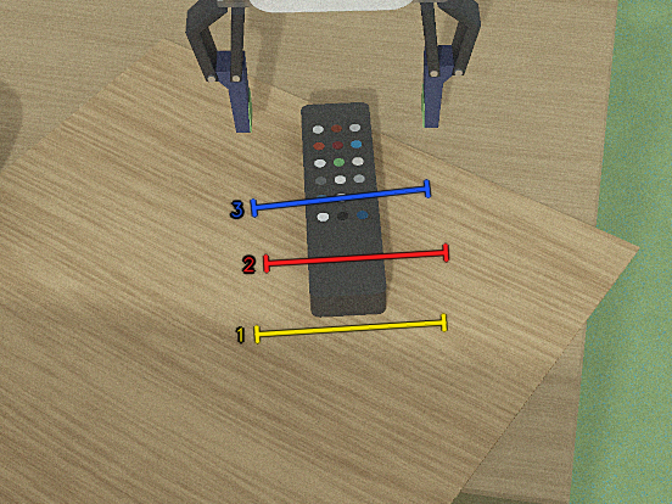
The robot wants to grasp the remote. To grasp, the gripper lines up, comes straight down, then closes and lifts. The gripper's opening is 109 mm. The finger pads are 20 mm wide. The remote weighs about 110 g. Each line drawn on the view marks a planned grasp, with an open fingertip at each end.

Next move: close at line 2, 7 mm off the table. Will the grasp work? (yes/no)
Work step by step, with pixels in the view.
Open fingertips: [266, 263] and [445, 252]
Way in: clear.
The fingers overlap it by 11 mm from their tips.
Width at the pads: 45 mm
Once gripped, the pads press on it head-on.
Weight: about 110 g
Center of mass: [341, 203], 46 mm horizontally from the middle of where it's gripped
The pads can hold that.
Answer: yes
